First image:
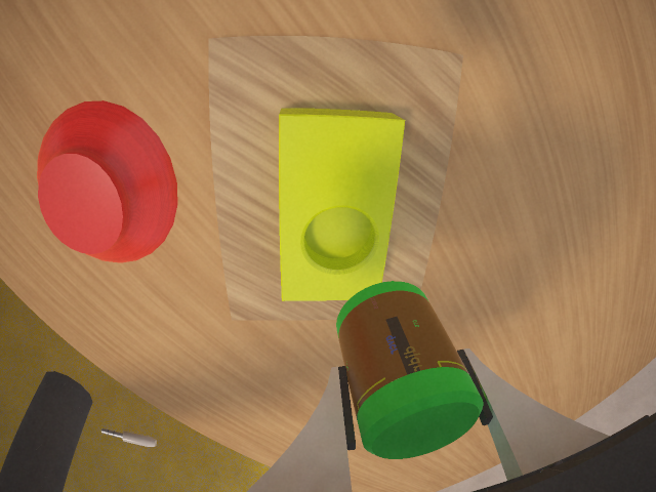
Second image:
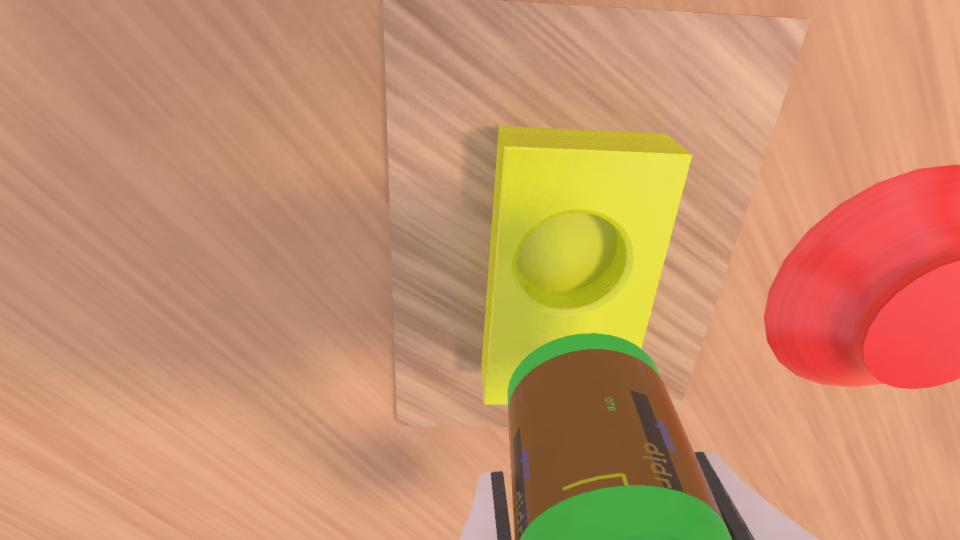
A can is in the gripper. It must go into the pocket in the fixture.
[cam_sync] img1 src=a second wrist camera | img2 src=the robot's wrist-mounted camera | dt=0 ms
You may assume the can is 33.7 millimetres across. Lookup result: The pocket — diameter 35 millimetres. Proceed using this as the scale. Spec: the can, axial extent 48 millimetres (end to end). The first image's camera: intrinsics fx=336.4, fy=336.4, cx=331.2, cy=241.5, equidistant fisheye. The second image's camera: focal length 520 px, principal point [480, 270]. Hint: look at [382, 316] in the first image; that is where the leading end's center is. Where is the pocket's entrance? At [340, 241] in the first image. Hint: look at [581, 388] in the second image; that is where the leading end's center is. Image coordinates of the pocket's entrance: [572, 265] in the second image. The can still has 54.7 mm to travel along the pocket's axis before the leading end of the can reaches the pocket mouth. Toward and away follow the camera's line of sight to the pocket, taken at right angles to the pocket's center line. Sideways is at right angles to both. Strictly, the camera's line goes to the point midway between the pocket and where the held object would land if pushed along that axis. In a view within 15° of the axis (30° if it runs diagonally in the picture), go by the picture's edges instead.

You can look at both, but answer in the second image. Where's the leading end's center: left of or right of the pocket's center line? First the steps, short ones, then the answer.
Leading end at [581, 388], pocket at [572, 265]
Gap along the axis ≈ 54.7 mm
Pushed straight in, it lands at [546, 267]
Its miss has a component of 25.6 px left
Scale that way ≈ 3.2 px/mm
Offset = 25.6 / 3.2 = 8.0 mm
=> left

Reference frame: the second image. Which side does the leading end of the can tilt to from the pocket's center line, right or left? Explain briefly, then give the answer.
Leading end at [581, 388]
30 mm back along its center line: [609, 507]
If it were straight, that would be at [617, 507]
The difference has a component of 6.9 px left
At about 5.76 px/mm, that's 6.9 / 5.76 = 1.2 mm
Its tail end leans asin(1.2 / 30) = 2° that way, so its leading end points right
=> right

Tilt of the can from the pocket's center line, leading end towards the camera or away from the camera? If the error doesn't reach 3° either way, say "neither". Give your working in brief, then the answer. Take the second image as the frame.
If it were straight, the can would be seen about 44° from end-on
It's seen about 44° from end-on
Its tail end leans 44 - 44 = 0°
=> neither
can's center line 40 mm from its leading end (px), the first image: [418, 410]
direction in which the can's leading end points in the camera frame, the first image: [-0.14, -0.49, 0.86]
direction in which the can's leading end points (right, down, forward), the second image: [0.01, -0.50, 0.87]
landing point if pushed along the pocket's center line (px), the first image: [357, 240]

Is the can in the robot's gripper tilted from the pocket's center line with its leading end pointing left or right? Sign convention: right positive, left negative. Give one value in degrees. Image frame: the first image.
-2

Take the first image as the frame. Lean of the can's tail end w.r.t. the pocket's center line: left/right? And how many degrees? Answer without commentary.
right, 2°

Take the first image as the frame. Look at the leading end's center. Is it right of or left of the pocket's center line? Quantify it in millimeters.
right, 8.2 mm
